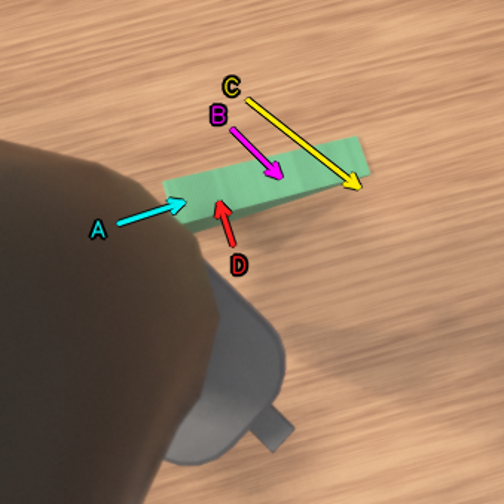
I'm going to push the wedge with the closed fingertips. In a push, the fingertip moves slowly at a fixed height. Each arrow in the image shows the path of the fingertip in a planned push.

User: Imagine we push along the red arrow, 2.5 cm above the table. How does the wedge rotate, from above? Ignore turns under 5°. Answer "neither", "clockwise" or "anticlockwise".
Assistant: clockwise
